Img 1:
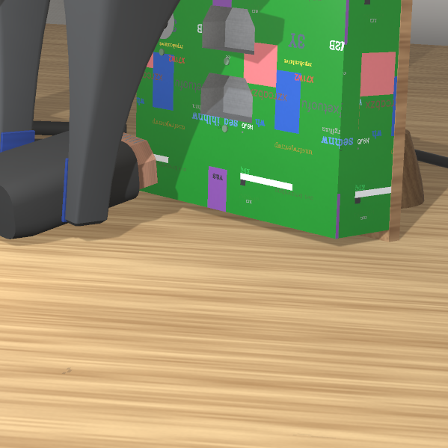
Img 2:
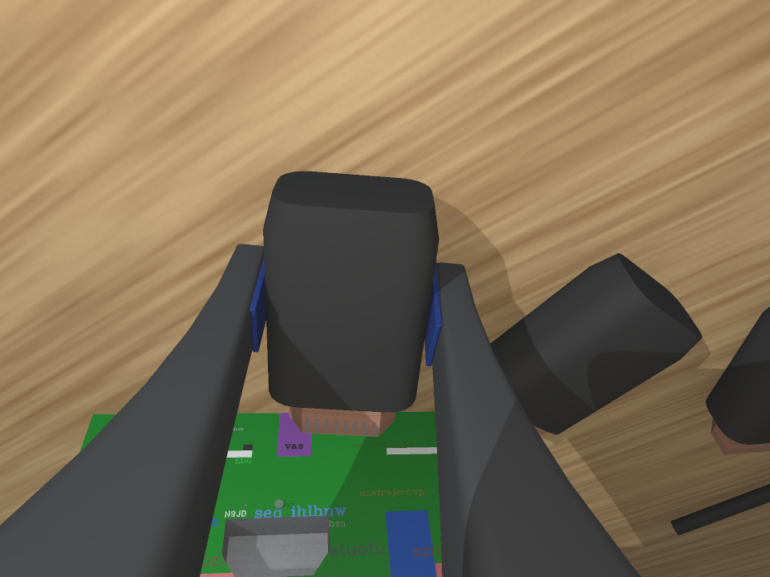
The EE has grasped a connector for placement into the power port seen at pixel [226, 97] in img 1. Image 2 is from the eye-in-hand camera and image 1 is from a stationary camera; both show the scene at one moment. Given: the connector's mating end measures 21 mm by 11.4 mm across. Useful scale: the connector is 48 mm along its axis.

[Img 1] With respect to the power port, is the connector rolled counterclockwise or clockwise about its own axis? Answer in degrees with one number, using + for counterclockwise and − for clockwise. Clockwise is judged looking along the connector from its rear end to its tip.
-5.6
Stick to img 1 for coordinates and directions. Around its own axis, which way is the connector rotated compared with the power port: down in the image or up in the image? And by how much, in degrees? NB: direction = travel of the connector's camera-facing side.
Down, 5.6 deg
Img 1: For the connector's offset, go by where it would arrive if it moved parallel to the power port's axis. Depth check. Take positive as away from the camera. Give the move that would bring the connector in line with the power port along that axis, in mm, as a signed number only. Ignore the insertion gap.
-15.0
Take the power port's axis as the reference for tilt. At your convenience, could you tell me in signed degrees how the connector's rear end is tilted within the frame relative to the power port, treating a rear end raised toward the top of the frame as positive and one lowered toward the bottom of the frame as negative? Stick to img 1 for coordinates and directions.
-11.1°
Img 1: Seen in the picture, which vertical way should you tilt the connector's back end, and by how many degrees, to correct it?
Up, 11.1°
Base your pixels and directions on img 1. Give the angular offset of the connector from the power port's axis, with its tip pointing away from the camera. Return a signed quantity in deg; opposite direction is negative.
-1.5
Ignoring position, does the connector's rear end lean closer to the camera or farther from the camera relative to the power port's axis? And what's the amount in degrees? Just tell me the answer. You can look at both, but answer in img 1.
Farther, 1.5 deg
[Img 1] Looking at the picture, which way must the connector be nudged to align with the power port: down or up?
Up
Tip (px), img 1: (131, 154)
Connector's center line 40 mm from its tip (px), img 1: (10, 195)
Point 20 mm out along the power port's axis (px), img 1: (170, 100)
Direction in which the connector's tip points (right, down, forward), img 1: [0.68, -0.32, 0.66]
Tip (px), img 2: (342, 414)
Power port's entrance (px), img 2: (276, 545)
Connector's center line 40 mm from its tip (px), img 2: (352, 234)
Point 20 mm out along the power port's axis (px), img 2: (274, 498)
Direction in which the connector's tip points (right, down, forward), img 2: [-0.08, 0.85, 0.52]
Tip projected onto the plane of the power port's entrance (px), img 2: (336, 472)
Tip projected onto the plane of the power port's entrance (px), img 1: (195, 147)
